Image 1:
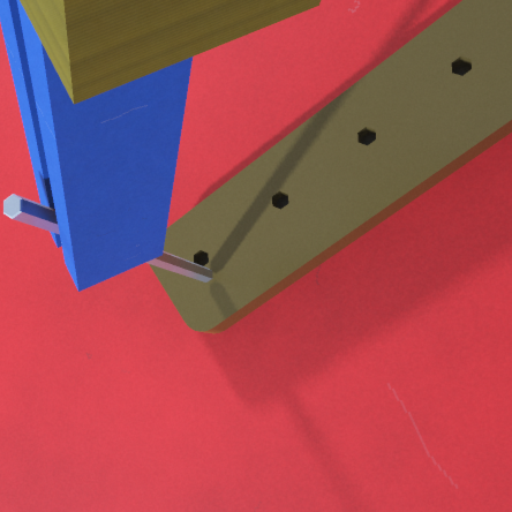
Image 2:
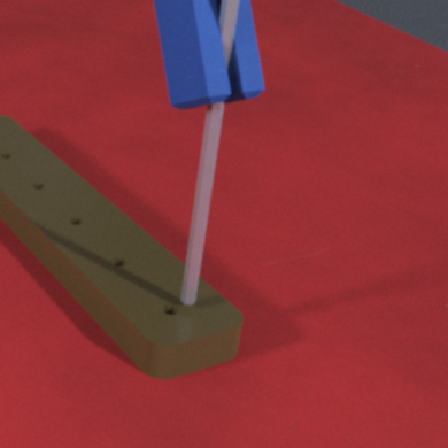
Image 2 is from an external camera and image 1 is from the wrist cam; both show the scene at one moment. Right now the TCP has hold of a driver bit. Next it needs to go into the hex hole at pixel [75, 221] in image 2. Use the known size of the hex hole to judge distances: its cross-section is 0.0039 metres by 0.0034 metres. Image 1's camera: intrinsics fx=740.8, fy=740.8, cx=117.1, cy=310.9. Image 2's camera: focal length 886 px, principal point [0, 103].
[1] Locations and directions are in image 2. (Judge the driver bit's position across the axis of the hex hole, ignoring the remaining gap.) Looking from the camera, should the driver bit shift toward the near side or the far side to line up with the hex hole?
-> Far side

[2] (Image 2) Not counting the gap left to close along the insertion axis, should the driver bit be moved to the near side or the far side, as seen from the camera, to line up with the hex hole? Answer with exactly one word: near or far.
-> far

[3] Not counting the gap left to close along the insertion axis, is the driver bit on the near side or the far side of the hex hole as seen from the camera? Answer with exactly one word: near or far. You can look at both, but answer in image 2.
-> near

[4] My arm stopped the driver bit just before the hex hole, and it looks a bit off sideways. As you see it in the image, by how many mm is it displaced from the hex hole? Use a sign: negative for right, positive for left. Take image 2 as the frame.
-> -28 mm
